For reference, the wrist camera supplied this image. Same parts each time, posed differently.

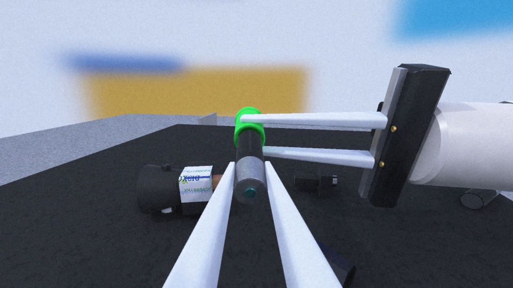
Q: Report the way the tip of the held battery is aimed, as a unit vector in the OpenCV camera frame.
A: [-0.04, -0.46, 0.89]

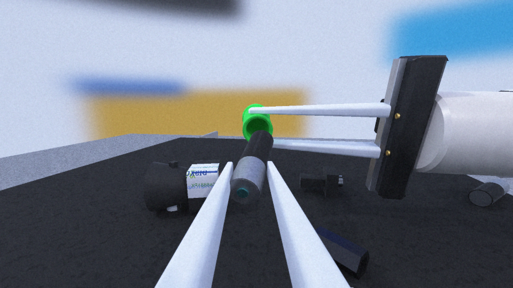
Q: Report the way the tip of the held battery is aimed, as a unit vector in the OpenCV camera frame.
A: [0.19, -0.46, 0.87]

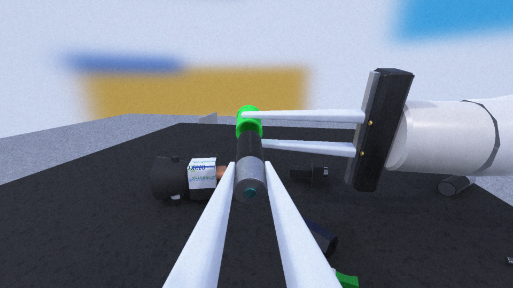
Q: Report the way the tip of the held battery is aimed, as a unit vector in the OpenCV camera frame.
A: [-0.04, -0.46, 0.89]

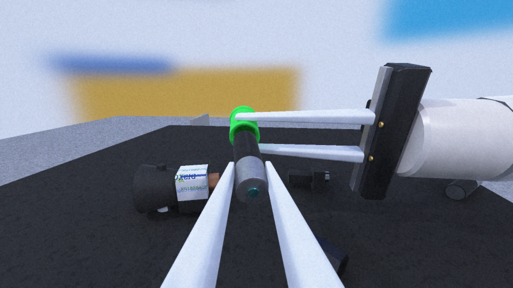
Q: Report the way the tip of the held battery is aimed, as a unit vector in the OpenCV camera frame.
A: [-0.12, -0.45, 0.88]

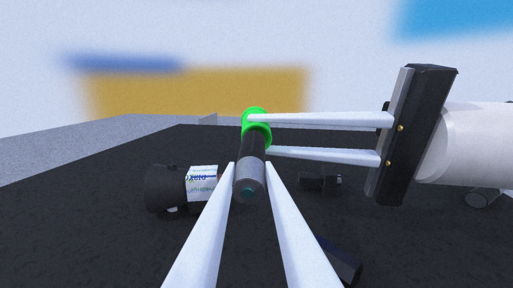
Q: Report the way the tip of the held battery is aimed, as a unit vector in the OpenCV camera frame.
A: [0.04, -0.46, 0.89]

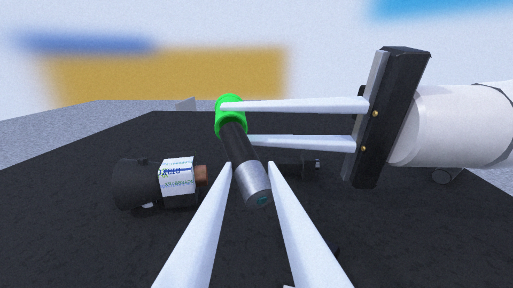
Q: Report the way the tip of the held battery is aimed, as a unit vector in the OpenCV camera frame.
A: [-0.36, -0.65, 0.67]

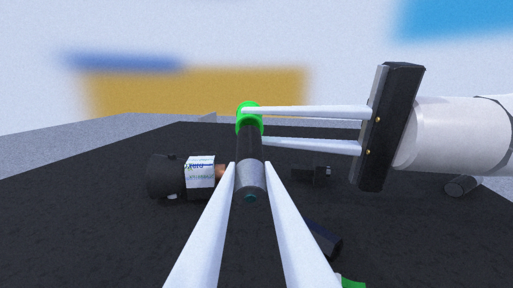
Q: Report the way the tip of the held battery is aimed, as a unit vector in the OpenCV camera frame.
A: [-0.04, -0.58, 0.81]

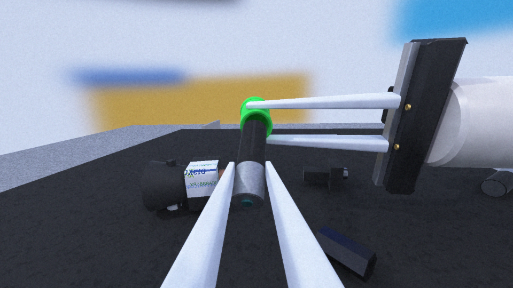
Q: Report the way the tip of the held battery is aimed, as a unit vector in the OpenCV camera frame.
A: [0.06, -0.70, 0.71]
